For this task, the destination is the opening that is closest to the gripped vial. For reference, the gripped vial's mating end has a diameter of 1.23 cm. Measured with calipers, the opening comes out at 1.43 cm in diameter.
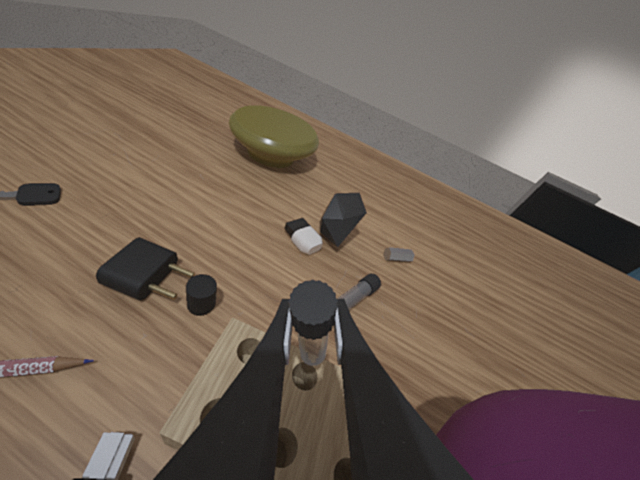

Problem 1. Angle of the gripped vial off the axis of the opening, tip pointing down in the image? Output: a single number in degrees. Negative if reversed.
-7
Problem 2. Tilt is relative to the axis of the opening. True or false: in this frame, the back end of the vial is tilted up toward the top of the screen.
False
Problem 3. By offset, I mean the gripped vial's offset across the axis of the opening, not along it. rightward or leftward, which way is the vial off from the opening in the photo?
leftward
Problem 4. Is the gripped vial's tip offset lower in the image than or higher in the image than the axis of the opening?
higher
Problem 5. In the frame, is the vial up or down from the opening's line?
It's up from the line in the frame.
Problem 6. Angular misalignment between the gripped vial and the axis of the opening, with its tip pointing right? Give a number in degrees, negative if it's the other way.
16
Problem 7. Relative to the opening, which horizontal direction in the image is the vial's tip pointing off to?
Right
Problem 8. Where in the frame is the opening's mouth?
(304, 375)
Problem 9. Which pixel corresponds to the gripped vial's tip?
(313, 352)
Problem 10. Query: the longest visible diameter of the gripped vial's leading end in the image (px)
25 px
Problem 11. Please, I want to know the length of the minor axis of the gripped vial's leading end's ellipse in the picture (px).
24 px
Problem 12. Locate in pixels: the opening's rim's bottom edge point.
(304, 390)
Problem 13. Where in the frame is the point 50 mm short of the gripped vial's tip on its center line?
(313, 303)
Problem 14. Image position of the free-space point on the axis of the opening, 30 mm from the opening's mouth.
(322, 352)
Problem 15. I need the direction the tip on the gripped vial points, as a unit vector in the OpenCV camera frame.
[0.00, 0.63, 0.77]
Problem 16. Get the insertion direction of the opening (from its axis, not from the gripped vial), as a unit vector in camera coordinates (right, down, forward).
[-0.29, 0.69, 0.66]
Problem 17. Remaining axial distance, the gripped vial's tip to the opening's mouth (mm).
27 mm
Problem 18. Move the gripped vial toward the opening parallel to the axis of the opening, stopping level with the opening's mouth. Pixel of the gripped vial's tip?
(298, 373)
